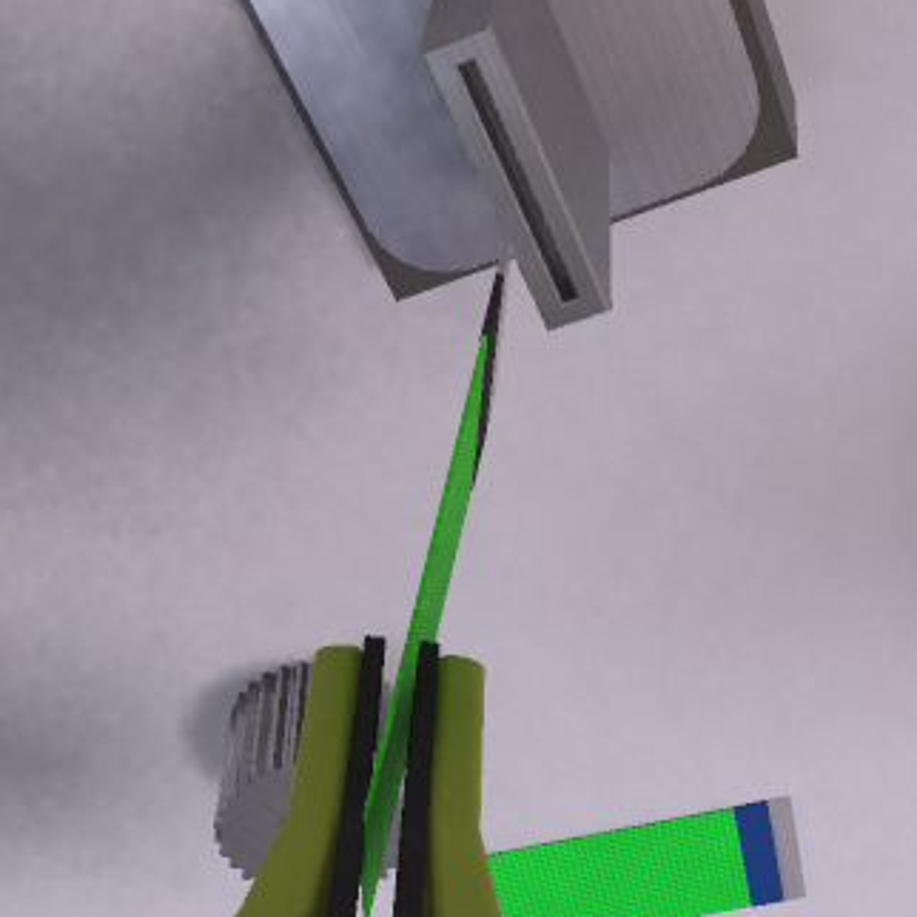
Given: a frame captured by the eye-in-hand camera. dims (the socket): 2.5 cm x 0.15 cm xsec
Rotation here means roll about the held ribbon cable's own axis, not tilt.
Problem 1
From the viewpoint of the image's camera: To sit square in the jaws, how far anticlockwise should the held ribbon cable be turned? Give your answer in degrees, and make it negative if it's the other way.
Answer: -1.8
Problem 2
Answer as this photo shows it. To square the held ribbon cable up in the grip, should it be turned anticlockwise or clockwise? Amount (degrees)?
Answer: Clockwise, 1.8°
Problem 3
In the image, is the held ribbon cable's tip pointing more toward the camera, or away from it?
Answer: Away
